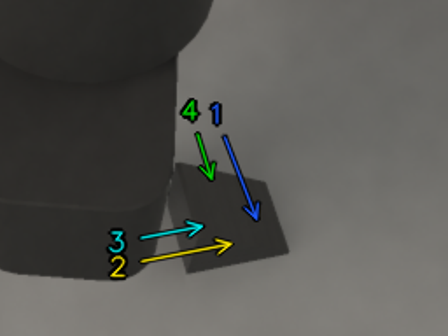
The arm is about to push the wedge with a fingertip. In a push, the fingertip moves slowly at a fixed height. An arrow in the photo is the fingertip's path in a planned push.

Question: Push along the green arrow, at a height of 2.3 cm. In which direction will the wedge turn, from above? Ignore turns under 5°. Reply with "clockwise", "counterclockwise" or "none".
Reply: none
